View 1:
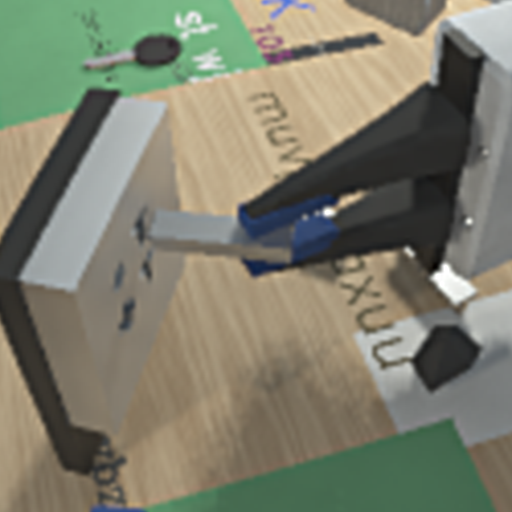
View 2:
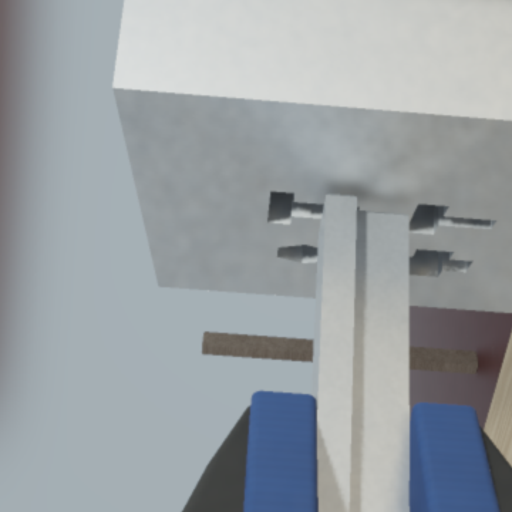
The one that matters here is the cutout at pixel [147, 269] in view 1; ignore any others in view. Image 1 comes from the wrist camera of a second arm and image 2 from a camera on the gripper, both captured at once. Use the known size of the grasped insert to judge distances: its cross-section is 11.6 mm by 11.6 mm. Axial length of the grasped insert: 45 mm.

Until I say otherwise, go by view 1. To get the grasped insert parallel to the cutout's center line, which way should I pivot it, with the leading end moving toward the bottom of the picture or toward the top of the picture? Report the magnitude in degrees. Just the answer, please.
Up, 5 deg
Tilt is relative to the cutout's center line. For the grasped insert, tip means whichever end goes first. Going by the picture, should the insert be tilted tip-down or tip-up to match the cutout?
tip-up
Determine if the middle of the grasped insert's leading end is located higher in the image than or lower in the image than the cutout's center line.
Higher
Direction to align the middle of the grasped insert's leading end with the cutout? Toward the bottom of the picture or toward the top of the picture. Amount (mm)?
Down, 11.6 mm
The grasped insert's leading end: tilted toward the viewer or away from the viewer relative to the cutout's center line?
Toward
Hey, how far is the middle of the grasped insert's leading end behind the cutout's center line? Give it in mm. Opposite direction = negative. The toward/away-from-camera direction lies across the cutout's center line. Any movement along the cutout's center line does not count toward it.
-7.4
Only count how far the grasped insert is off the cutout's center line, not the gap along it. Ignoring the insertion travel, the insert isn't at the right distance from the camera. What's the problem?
It's too close to the camera.
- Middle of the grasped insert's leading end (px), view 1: [153, 234]
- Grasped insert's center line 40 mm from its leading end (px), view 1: [277, 246]
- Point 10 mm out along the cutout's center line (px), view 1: [176, 275]
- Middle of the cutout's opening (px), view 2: [452, 221]
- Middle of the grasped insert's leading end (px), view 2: [364, 215]
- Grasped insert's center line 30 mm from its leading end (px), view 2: [360, 431]
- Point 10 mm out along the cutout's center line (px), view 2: [451, 289]
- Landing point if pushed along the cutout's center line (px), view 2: [365, 203]
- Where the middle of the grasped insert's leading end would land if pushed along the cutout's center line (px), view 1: [148, 233]
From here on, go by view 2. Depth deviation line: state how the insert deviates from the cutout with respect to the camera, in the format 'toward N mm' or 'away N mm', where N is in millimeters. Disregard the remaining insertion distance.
toward 6.5 mm
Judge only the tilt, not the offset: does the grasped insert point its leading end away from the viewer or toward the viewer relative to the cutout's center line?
Away
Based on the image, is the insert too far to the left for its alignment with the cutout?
Yes
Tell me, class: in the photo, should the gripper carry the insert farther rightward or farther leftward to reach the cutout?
It should carry it farther rightward.
